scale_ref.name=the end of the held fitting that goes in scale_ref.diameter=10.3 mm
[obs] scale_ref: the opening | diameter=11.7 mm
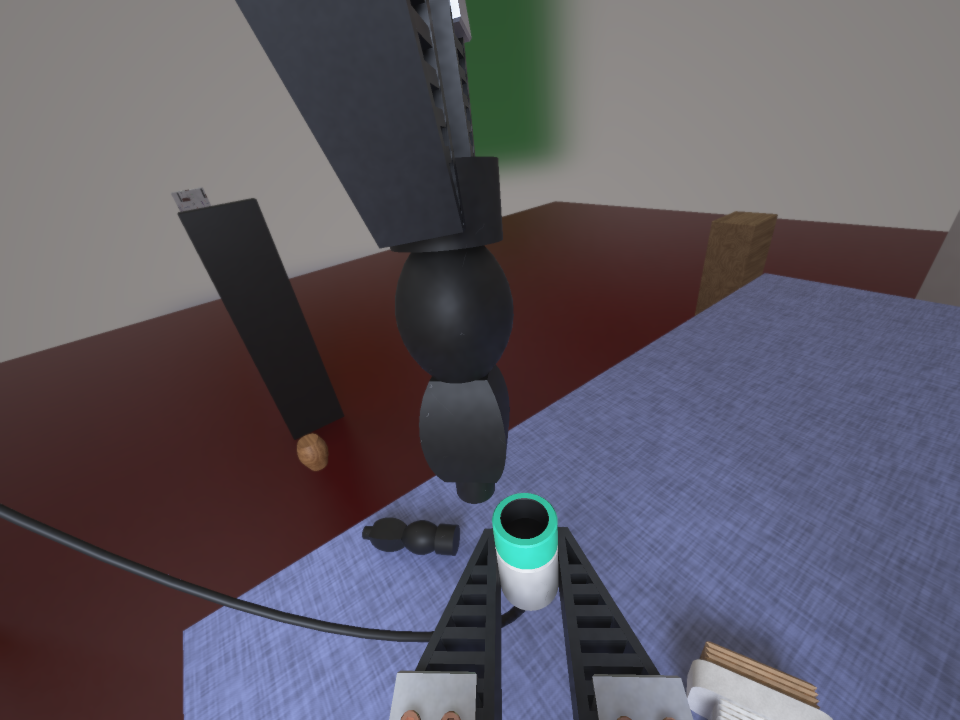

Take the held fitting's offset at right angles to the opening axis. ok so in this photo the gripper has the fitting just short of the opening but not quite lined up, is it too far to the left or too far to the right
too far to the left
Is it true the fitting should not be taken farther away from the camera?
Yes
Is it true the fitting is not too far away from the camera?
No
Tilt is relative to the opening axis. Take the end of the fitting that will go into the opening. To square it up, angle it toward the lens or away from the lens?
Away from the lens
